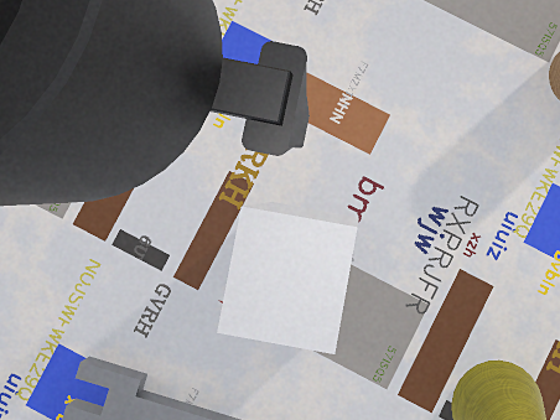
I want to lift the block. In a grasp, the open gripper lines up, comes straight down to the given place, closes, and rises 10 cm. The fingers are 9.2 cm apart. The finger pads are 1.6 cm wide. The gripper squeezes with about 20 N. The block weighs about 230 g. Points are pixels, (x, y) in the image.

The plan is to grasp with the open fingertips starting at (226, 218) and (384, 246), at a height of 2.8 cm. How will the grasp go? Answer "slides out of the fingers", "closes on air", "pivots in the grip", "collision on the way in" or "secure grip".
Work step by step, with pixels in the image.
Way in: clear.
The fingers overlap it by 4.8 cm from their tips.
Width at the pads: 5.5 cm
Once gripped, the pads press on it head-on.
Weight: about 230 g
Center of mass: (298, 266), 1.8 cm horizontally from the middle of where it's gripped
The pads can hold that.
Answer: secure grip
